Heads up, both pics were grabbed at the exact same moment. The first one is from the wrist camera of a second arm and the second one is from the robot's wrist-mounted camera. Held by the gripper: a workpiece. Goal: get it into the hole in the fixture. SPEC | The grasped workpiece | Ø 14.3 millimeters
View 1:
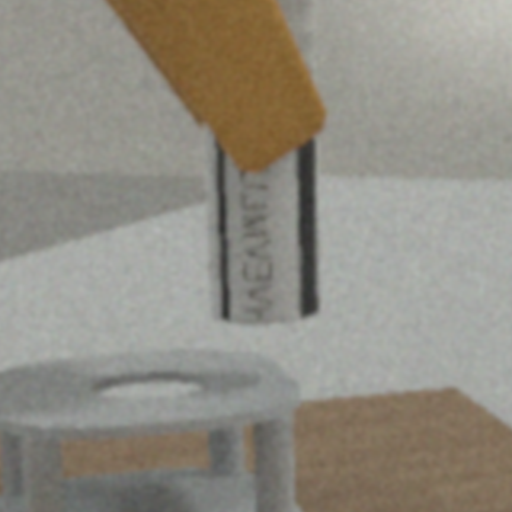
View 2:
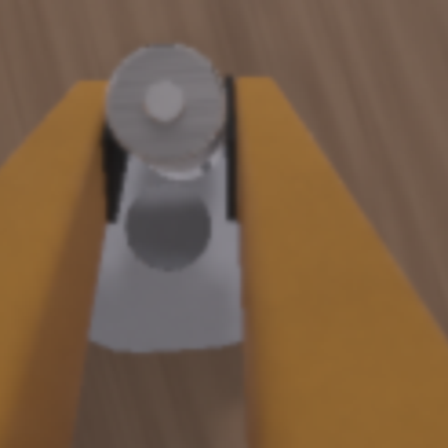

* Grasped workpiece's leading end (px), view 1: (265, 314)
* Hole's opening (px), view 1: (150, 384)
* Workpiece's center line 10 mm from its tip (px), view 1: (263, 236)
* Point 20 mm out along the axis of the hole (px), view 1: (142, 231)
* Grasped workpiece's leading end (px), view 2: (182, 138)
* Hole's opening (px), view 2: (167, 227)
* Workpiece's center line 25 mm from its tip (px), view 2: (175, 123)
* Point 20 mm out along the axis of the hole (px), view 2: (160, 228)
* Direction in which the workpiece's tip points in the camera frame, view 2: [0.02, 0.12, 0.99]
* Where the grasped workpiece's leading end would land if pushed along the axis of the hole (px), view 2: (184, 142)
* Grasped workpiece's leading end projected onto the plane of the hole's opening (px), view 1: (267, 380)
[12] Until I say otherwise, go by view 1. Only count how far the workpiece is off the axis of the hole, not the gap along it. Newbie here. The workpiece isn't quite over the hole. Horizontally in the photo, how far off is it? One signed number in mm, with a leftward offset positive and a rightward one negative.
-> -15.4 mm
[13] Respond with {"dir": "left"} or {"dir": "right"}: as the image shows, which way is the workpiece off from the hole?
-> {"dir": "right"}
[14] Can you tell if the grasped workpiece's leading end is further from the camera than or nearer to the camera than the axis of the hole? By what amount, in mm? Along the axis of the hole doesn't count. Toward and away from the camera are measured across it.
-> Nearer, 1.3 mm
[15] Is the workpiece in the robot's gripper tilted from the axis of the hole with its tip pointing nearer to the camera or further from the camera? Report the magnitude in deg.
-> 0 deg
